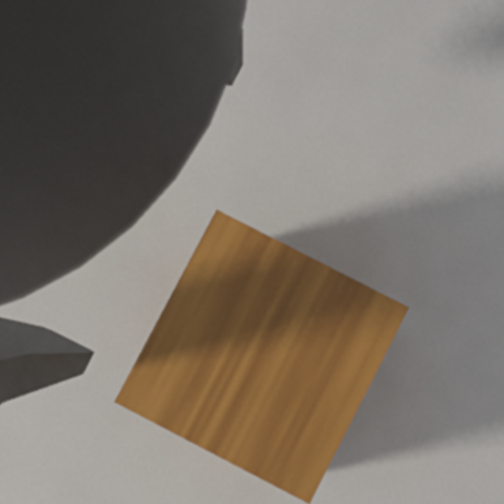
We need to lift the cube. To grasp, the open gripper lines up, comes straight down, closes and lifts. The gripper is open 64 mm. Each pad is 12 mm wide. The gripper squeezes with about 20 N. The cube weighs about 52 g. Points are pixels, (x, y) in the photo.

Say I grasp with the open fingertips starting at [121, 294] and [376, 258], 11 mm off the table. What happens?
It slips out as the fingers close.
